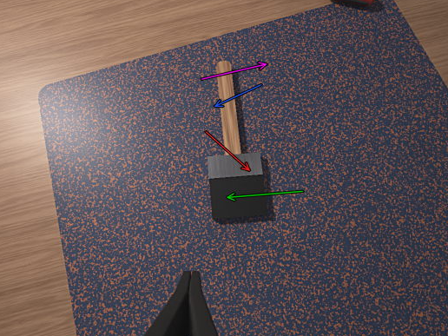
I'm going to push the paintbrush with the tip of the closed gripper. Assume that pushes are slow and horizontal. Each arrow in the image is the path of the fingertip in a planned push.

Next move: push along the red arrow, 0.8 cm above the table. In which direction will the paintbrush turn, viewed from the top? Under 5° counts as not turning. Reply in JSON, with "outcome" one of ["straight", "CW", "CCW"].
{"outcome": "straight"}
